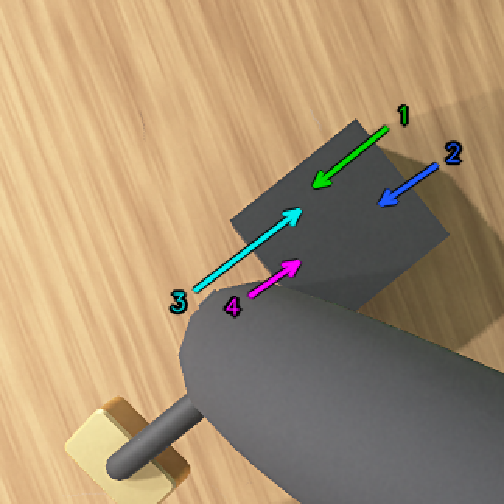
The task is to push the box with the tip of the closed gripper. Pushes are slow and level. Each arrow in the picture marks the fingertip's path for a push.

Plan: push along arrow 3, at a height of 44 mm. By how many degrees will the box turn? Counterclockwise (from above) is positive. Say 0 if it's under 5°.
-20
